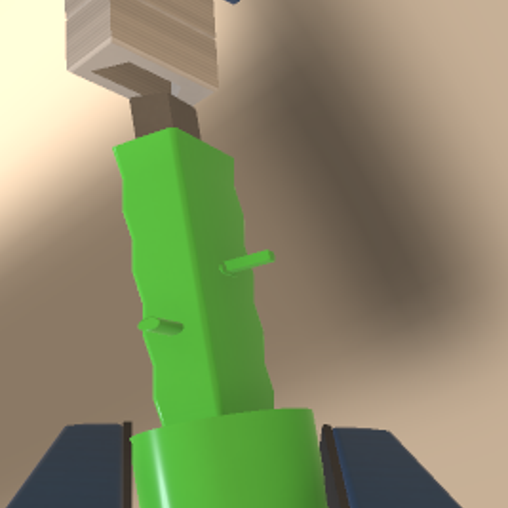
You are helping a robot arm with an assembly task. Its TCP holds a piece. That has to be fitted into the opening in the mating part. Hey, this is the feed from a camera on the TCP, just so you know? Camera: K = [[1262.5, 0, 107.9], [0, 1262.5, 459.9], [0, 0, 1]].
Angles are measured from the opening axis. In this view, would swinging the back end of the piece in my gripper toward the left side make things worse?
No

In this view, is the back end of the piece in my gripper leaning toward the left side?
No

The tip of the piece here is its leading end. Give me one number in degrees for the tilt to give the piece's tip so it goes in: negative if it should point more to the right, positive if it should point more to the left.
-7°

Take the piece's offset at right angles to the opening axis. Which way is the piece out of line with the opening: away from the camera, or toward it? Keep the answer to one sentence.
It is out of line away from the camera.

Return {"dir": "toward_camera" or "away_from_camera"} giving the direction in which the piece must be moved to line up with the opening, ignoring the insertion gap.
{"dir": "toward_camera"}

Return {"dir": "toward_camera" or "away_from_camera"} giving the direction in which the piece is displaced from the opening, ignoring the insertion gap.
{"dir": "away_from_camera"}

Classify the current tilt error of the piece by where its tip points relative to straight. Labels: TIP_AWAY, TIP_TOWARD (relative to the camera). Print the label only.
TIP_TOWARD

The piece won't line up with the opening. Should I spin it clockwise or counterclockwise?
Spin it 20° counterclockwise.

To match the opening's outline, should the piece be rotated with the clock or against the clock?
against

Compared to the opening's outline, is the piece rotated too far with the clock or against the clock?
with

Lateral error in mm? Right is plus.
2.7 mm
